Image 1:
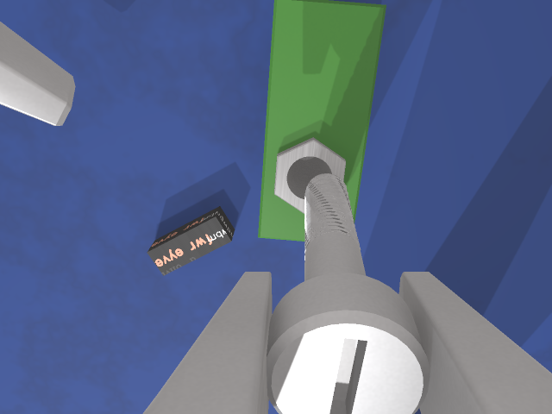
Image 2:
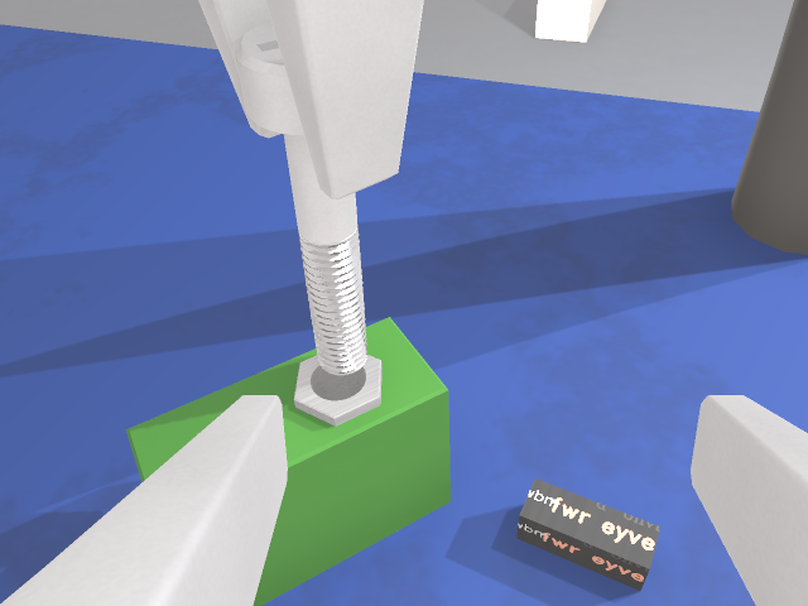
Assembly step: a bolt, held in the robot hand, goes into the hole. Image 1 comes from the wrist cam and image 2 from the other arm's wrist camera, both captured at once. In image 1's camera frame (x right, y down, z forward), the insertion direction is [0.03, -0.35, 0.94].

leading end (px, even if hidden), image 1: [325, 192]
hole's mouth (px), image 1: [309, 178]
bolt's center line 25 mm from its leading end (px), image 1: [328, 218]
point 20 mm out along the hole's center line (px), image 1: [311, 195]
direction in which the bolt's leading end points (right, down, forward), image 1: [0.06, -0.38, 0.92]
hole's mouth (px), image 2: [338, 378]
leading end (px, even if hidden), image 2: [342, 357]
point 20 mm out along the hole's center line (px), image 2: [329, 332]
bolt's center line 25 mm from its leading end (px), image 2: [336, 299]
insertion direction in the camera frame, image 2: [0.06, 0.73, 0.68]
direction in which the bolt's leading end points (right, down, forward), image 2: [0.01, 0.73, 0.69]
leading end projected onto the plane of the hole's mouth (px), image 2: [343, 358]
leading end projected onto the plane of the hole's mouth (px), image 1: [325, 191]
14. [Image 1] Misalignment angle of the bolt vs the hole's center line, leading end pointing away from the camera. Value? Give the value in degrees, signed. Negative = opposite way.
-1
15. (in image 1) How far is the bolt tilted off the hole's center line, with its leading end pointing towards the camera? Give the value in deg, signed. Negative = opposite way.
1
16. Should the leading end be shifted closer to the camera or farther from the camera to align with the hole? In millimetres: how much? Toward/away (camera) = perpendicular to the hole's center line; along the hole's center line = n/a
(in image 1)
6 mm closer
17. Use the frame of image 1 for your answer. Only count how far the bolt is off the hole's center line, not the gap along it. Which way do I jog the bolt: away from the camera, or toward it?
toward
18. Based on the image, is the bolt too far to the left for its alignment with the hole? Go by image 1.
No
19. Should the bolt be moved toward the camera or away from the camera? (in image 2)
toward the camera
